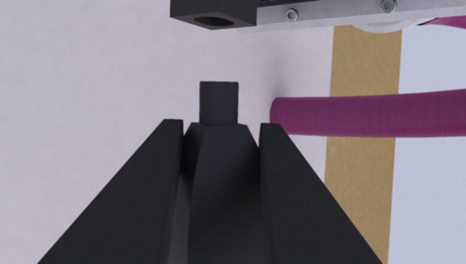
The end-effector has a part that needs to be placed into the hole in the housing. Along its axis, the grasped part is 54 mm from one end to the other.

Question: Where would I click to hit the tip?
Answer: (219, 81)

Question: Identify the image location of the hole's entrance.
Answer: (214, 21)

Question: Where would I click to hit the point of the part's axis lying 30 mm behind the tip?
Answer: (216, 223)

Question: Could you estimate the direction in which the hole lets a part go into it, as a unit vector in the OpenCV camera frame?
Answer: [0.04, -1.00, -0.04]

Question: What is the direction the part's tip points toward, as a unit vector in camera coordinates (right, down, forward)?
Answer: [0.02, -0.99, -0.12]

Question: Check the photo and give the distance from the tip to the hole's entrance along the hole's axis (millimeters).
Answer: 12 mm

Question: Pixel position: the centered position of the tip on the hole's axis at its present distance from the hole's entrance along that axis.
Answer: (212, 81)

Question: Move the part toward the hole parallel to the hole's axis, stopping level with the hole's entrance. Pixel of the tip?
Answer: (221, 21)

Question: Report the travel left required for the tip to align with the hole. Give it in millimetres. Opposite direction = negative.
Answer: 1

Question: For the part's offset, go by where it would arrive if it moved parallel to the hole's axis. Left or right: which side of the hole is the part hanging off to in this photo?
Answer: right

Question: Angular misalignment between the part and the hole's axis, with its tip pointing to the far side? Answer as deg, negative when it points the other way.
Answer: -4

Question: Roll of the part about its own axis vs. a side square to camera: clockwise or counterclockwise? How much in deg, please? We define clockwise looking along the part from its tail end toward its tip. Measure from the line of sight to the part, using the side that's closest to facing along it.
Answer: clockwise, 24°

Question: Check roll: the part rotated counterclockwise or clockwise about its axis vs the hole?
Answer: counterclockwise

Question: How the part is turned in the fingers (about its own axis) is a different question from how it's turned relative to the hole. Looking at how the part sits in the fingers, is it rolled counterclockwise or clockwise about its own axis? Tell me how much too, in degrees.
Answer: clockwise, 25°

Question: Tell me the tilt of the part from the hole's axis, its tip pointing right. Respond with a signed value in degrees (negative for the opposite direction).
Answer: -1
